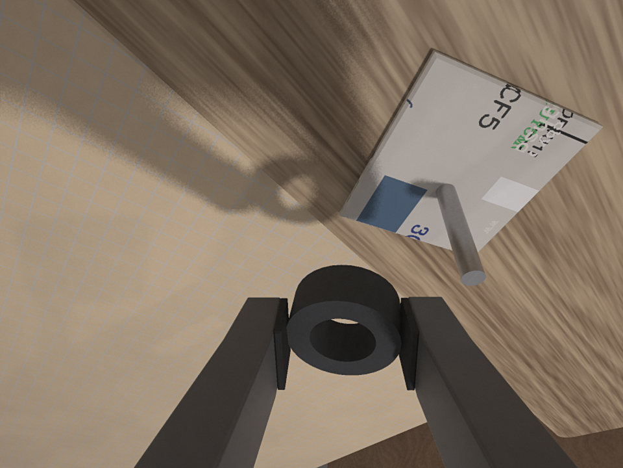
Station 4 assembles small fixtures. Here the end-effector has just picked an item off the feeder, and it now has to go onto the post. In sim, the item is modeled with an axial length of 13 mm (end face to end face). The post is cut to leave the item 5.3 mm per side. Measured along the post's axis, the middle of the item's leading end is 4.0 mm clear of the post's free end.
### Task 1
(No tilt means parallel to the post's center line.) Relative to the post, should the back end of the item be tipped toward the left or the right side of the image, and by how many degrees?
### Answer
Toward the right side, 4.9 degrees

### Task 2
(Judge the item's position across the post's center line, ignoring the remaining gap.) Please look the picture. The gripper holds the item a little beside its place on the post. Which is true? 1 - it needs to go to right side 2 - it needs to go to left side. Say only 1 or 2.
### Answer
1

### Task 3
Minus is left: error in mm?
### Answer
-35.8 mm

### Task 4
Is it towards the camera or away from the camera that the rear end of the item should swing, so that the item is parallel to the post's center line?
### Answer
away

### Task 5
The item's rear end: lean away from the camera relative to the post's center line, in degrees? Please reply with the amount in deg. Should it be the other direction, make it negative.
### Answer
-8.7

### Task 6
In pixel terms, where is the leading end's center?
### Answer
(346, 303)

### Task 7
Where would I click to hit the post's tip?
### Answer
(473, 278)

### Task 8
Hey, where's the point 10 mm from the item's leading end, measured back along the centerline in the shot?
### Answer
(343, 331)

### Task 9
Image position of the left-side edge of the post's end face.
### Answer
(461, 280)

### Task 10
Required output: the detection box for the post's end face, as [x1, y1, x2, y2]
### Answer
[461, 270, 486, 285]

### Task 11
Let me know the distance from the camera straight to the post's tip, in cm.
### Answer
12.2 cm

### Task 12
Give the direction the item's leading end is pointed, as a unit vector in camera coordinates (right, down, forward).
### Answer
[0.14, -0.60, 0.79]

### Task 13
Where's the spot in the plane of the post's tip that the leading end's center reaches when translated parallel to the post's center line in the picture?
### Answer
(346, 292)

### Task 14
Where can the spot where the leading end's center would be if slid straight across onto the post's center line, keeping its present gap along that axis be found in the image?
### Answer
(477, 289)

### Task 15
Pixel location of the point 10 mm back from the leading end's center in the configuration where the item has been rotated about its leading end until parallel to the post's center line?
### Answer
(347, 334)
